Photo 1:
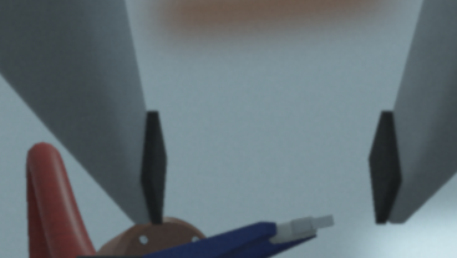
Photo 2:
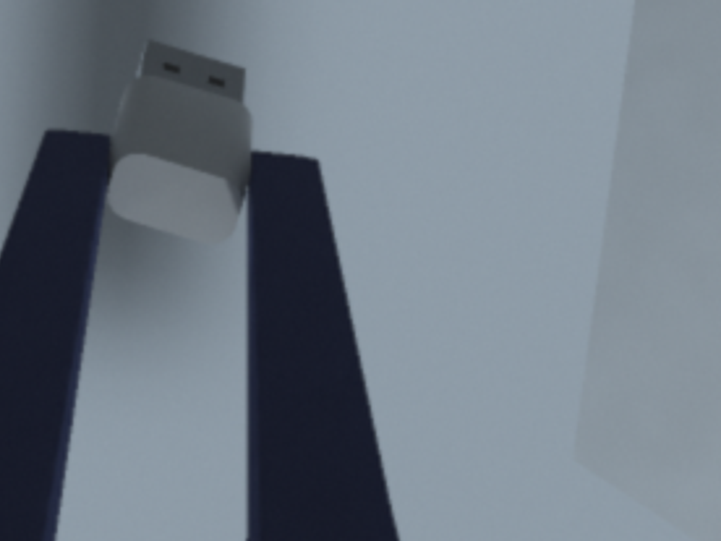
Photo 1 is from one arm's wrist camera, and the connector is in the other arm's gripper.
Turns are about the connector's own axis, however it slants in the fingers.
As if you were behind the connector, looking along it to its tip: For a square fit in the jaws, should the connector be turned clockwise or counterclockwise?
counterclockwise

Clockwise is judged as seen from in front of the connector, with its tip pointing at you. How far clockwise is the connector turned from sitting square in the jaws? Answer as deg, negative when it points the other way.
-11.2

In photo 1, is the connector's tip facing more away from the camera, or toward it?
toward
